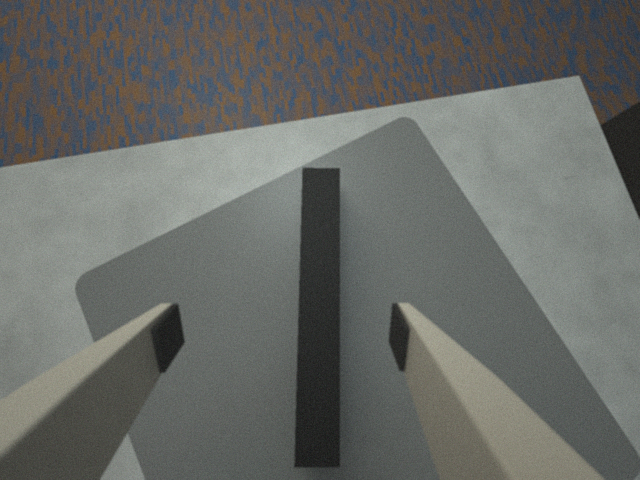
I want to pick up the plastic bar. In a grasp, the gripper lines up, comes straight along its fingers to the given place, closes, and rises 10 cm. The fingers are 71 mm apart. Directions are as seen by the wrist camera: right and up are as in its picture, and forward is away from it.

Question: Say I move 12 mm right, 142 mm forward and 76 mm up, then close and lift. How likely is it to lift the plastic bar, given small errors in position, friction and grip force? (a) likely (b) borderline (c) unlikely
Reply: b

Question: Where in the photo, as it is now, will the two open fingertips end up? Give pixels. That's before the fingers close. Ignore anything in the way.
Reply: (277, 183) and (362, 183)

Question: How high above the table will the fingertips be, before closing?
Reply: 35 mm

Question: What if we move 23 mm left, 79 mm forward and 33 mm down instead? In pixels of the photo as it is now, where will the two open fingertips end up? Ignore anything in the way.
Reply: (207, 339) and (322, 339)

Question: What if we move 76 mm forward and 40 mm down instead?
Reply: (242, 352) and (359, 352)

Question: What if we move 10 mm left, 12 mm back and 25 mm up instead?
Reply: (128, 250) and (366, 250)

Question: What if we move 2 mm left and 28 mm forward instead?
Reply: (209, 304) and (370, 304)
